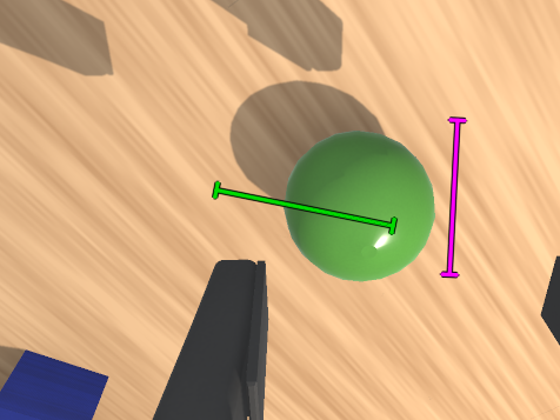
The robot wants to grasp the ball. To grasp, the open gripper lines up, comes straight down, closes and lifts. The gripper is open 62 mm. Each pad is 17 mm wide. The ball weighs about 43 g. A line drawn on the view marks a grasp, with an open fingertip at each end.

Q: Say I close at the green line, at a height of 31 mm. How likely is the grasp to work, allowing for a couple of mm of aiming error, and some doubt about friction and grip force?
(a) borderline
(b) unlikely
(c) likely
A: b
